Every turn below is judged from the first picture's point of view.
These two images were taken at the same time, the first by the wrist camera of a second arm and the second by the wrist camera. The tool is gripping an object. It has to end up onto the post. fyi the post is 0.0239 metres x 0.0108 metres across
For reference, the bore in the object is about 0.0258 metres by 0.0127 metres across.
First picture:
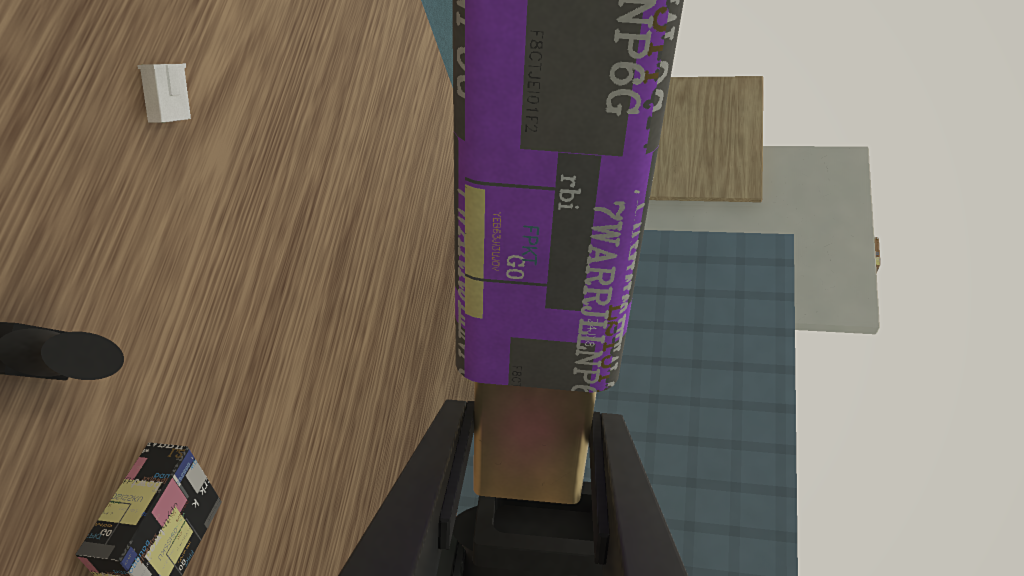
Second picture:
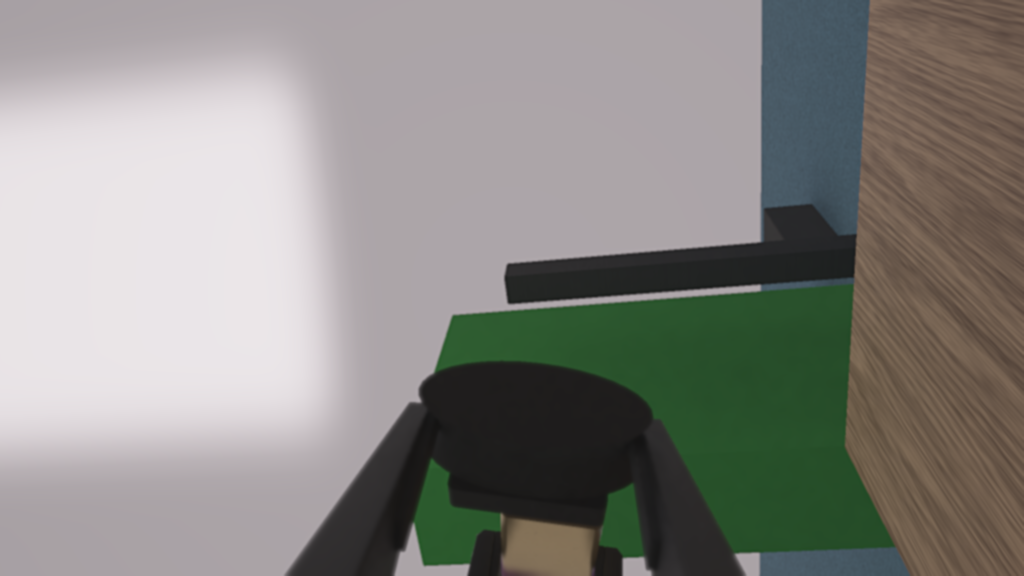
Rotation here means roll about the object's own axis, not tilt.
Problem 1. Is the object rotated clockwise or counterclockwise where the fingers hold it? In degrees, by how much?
4.1 degrees counterclockwise

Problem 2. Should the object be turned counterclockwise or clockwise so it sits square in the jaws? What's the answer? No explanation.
Clockwise
